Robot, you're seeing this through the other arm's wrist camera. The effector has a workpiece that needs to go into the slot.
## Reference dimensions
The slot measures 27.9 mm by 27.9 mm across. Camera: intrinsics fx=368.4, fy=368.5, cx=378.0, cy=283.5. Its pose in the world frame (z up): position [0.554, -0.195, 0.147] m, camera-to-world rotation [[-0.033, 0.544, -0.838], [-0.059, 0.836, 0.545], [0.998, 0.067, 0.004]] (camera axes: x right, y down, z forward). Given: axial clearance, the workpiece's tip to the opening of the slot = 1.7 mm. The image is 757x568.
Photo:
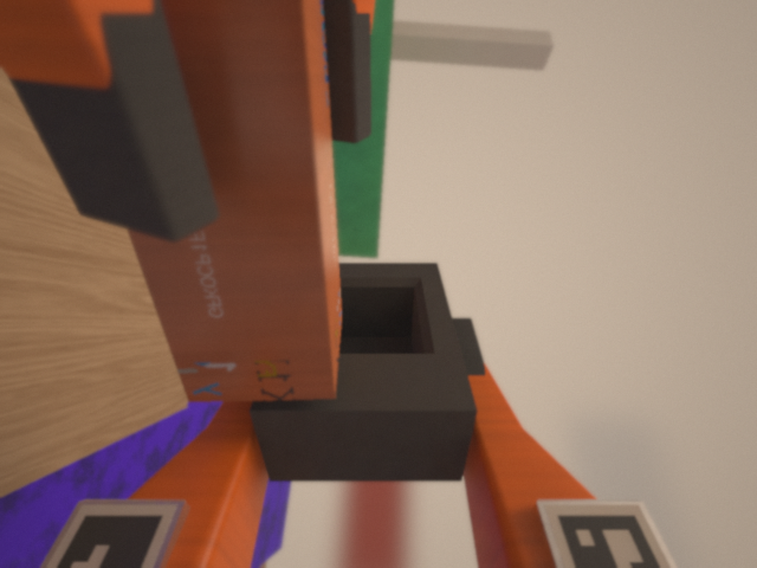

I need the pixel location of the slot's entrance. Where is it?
(365, 310)
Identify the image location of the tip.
(277, 354)
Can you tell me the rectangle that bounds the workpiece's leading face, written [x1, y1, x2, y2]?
[189, 317, 342, 403]
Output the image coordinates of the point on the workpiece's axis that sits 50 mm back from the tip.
(231, 91)
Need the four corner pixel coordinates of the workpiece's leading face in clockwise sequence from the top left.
(233, 319), (342, 317), (335, 399), (189, 403)
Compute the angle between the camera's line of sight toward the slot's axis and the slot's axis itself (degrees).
52.9 degrees
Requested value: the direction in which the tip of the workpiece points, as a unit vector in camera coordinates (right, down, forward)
[0.00, 0.87, 0.49]
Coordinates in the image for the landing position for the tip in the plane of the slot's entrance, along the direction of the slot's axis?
(278, 359)
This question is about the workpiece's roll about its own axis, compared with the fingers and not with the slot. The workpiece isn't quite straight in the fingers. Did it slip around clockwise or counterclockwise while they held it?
It slipped around counterclockwise, 27.3 degrees.
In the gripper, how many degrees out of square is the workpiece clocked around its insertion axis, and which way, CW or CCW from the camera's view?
27.3° CCW
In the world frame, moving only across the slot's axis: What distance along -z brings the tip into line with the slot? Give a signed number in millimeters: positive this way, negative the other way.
-17.7
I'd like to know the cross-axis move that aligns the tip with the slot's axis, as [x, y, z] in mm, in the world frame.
[-18.4, -1.0, 17.7]
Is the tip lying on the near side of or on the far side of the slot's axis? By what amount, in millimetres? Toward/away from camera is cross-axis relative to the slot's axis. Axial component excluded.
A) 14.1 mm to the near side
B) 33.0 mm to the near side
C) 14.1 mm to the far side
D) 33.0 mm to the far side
A
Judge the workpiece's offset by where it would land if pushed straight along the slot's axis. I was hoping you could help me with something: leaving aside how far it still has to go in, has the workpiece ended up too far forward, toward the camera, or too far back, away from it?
forward
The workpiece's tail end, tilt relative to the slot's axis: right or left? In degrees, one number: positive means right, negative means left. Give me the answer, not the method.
0.6
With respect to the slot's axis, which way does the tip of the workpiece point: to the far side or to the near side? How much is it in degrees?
near side, 3.4 degrees
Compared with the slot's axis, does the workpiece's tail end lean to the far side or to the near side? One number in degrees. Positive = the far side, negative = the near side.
3.4
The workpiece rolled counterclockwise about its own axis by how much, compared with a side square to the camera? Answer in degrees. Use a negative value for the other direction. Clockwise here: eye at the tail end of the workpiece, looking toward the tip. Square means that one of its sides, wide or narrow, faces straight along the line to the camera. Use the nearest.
-17.4
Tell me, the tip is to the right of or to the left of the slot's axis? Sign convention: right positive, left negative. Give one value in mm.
-21.3
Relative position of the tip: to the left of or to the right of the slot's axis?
left
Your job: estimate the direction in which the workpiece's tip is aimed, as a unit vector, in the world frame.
[0.06, 1.00, 0.06]
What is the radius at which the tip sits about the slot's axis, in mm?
25.5 mm
